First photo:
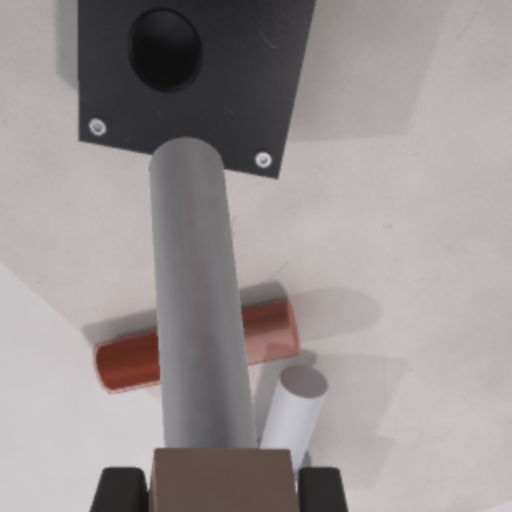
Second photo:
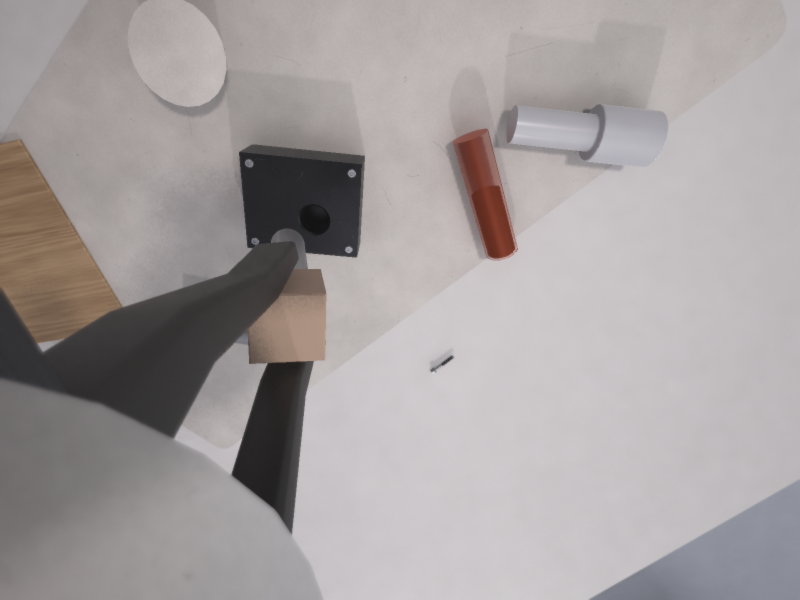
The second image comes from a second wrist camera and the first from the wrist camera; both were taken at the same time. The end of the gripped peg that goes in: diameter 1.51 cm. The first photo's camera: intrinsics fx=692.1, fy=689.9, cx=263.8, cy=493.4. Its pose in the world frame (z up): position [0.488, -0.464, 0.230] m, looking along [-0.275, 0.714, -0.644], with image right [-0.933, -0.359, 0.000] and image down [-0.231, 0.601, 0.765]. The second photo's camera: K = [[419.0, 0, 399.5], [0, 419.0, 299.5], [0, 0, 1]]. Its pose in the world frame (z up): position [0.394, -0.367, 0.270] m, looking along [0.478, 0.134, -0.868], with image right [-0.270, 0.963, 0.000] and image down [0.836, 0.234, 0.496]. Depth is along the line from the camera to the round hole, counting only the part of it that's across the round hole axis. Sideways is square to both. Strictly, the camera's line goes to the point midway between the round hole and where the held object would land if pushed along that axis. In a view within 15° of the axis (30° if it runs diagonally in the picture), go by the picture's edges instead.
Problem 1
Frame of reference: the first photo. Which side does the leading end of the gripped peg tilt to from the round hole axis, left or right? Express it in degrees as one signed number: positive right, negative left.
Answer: -10
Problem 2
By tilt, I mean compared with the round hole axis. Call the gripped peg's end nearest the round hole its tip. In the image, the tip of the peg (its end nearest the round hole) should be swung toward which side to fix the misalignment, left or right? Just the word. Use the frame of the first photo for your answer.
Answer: right
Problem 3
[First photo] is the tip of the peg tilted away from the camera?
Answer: no
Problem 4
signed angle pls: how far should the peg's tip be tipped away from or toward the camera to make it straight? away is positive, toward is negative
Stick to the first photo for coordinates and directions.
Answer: +12°
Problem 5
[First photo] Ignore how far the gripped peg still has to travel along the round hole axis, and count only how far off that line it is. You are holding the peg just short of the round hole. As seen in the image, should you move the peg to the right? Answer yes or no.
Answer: No
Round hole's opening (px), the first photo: (165, 52)
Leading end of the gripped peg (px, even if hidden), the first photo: (186, 164)
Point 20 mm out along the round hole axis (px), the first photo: (157, 81)
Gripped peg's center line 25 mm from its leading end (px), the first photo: (194, 256)
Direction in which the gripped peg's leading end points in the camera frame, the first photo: [-0.11, -0.90, 0.43]
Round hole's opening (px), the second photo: (314, 220)
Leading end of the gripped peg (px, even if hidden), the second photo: (287, 243)
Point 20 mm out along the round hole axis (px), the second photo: (307, 231)
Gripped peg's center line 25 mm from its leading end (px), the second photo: (287, 258)
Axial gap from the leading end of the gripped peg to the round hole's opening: 63 mm
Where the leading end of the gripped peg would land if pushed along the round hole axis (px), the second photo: (312, 204)
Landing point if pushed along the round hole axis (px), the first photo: (203, 55)
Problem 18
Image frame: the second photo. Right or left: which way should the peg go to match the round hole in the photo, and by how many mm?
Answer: Right, 6 mm
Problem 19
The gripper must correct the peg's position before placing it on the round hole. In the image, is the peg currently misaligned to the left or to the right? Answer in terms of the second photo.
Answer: To the left
